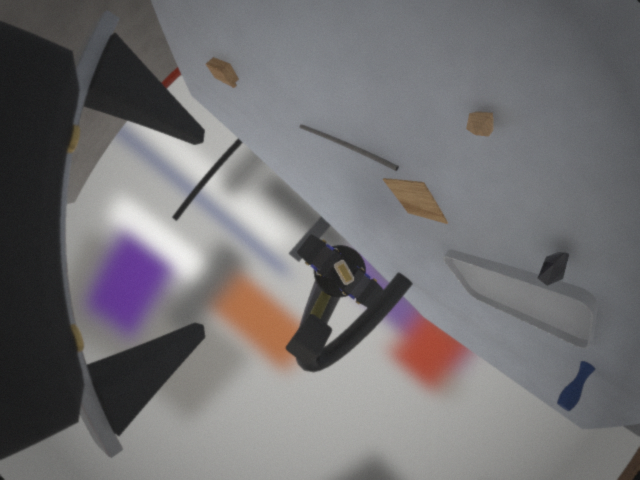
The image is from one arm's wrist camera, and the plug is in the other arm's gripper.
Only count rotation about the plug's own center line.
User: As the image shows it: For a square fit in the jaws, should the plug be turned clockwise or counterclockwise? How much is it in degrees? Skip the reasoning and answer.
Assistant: counterclockwise, 23°
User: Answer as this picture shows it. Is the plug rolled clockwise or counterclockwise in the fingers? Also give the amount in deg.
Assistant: clockwise, 23°
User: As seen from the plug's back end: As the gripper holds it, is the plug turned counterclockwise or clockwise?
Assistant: counterclockwise
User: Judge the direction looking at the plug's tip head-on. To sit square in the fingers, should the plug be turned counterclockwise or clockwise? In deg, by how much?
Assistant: counterclockwise, 23°
